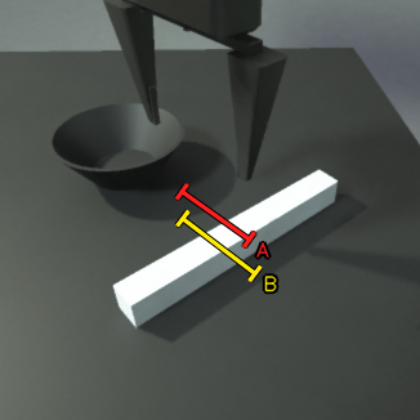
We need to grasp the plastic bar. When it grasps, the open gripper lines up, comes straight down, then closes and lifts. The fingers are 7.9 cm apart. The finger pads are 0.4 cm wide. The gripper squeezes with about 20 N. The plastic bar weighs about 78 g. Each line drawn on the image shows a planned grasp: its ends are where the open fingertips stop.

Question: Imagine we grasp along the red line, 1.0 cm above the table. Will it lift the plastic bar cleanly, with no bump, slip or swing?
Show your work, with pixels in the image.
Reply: Open fingertips: (182, 191) and (249, 239)
Way in: a finger hits the plastic bar at (251, 226).
Answer: No.
